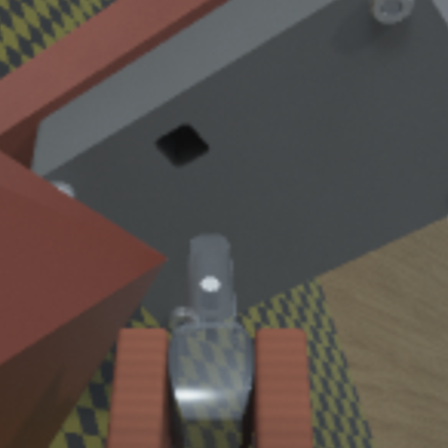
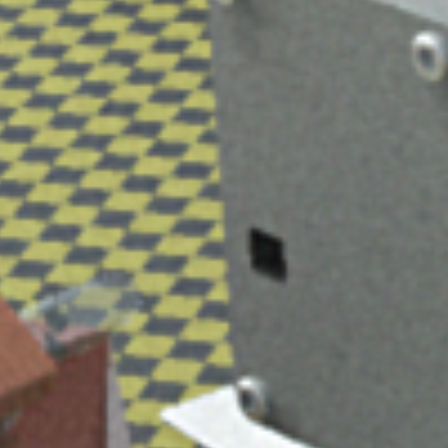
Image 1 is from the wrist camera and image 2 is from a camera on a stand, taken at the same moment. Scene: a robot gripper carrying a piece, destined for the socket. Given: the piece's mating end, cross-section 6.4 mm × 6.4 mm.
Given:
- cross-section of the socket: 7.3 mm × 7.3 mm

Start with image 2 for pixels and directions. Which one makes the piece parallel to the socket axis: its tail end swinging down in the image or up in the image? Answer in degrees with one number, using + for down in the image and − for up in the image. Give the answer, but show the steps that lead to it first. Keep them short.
Tip at (135, 292)
10 mm back along its center line: (86, 316)
If it were straight, that would be at (86, 316)
The difference has a component of 0.0 px down in the image
At about 6.78 px/mm, that's 0.0 / 6.78 = 0.0 mm
Its tail end leans asin(0.0 / 10) = 0° that way
Answer: 0

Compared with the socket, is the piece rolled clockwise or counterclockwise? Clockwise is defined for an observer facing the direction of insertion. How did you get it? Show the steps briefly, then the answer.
Across its tip, its midline runs from (128, 284) to (141, 300)
Matched to the socket, that would run from (127, 289) to (142, 295)
So it's rolled about 34° clockwise
Answer: Clockwise

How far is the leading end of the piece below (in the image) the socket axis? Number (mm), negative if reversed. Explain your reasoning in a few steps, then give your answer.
Tip at (135, 292), socket at (267, 255)
Gap along the axis ≈ 28.6 mm
Pushed straight in, it lands at (270, 228)
Its miss has a component of 23.8 px up in the image
Scale that way ≈ 6.51 px/mm
Offset = 23.8 / 6.51 = 3.7 mm
Answer: -3.7

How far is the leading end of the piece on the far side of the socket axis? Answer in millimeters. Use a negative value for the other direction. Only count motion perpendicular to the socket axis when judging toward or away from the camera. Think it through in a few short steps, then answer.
Image 2: tip at (135, 292), socket at (267, 255)
Image 1: tip at (209, 241), socket at (182, 146)
Let g be the gap along the axis, d the offset away from image 2's camera, and s the offset downward in image 2
s ≈ -3.7 mm
In image 2 it looks 20.4 mm out along the axis: 0.79 g + 0.61 d = 20.4
In image 1 it looks 4.7 mm across the axis (right is positive): -0.94 d - 0.34 s = 4.7
Solving: g = 28.7 mm, d = -3.7 mm
Answer: -3.7
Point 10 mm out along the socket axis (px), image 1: (181, 180)
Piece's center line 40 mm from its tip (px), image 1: (211, 433)
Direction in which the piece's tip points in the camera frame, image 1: [0.07, -0.73, 0.68]
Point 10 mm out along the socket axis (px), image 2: (221, 278)
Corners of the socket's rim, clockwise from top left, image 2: (249, 227), (282, 241), (285, 283), (252, 269)
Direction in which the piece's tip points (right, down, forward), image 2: [0.65, -0.43, 0.63]
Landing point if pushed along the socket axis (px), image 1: (208, 136)

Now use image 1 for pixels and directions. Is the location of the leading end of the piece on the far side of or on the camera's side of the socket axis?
Camera's side
